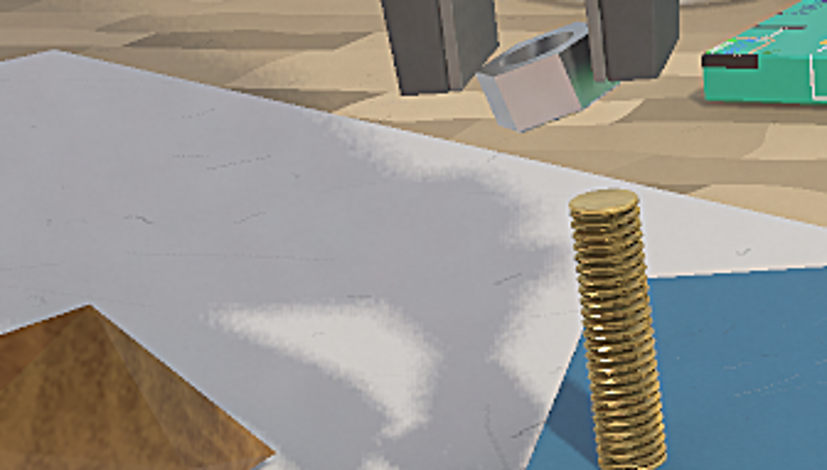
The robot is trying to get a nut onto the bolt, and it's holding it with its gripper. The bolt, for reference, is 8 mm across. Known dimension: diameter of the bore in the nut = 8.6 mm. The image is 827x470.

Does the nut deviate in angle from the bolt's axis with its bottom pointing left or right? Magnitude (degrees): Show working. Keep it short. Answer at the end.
Bottom at (561, 105)
10 mm back along its center line: (524, 21)
If it were straight, that would be at (550, 15)
The difference has a component of 26.5 px left
At about 9.39 px/mm, that's 26.5 / 9.39 = 2.8 mm
Its tail end leans asin(2.8 / 10) = 16° that way, so its bottom points right
Answer: 16° right
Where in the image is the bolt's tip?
(603, 198)
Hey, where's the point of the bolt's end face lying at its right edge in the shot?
(638, 194)
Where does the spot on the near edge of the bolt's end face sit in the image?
(604, 208)
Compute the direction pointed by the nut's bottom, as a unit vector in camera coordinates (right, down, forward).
[0.36, 0.90, 0.25]
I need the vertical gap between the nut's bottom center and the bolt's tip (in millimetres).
11.0
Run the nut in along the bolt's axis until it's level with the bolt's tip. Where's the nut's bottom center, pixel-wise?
(572, 201)
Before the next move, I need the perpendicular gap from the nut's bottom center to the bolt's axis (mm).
3.4
